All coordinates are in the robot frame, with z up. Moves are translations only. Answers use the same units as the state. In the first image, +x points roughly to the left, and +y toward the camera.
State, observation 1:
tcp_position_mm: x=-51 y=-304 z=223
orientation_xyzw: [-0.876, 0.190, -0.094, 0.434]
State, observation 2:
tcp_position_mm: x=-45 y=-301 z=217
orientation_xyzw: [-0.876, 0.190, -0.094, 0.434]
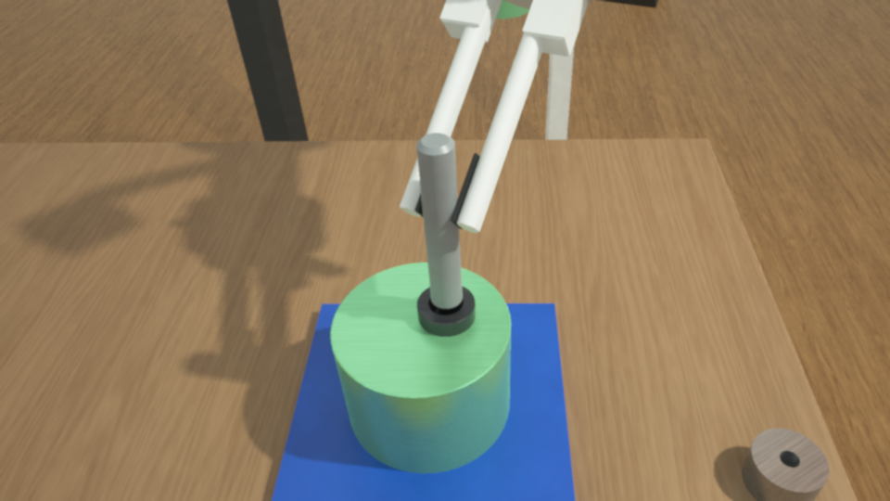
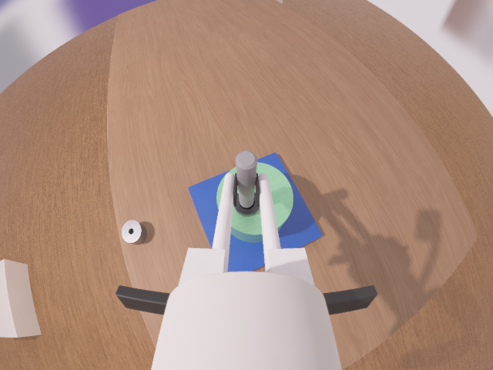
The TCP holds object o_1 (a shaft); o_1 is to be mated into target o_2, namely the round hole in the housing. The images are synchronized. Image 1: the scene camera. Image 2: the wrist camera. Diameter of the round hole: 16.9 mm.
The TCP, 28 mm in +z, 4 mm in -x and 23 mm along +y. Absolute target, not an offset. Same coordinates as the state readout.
x=-49 y=-278 z=245

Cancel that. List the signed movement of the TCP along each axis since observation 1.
x=6 y=3 z=-6

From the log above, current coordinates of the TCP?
x=-45 y=-301 z=217
